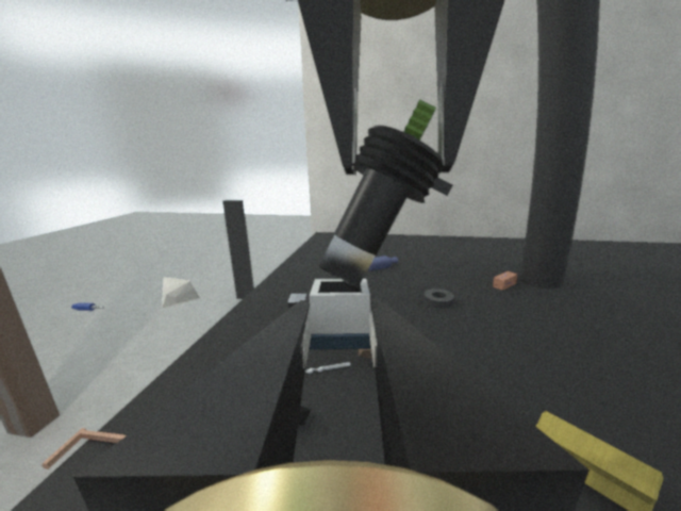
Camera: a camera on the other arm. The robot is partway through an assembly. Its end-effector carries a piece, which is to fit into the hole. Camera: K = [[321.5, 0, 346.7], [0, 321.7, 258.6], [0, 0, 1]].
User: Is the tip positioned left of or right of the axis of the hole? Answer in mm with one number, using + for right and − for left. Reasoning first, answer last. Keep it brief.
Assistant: Tip at [340, 274], hole at [340, 286]
Gap along the axis ≈ 6.1 mm
Pushed straight in, it lands at [340, 287]
Its miss has a component of 0.7 px right
Scale that way ≈ 2.22 px/mm
Offset = 0.7 / 2.22 = 0.3 mm
So: 0.3
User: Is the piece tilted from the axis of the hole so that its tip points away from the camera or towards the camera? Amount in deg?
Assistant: Towards, 1°
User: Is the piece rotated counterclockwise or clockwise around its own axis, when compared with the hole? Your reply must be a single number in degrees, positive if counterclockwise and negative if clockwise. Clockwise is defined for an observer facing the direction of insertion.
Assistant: -8
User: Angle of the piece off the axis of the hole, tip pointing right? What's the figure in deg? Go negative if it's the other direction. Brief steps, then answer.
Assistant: Tip at [340, 274]
50 mm back along its center line: [394, 171]
If it were straight, that would be at [339, 157]
The difference has a component of 55.4 px right
At about 2.39 px/mm, that's 55.4 / 2.39 = 23.2 mm
Its rear end leans asin(23.2 / 50) = 28° that way, so its tip points left
So: -28
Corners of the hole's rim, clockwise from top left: [320, 281], [360, 280], [362, 292], [317, 293]
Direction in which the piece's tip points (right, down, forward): [-0.45, 0.88, 0.14]
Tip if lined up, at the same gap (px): [340, 273]
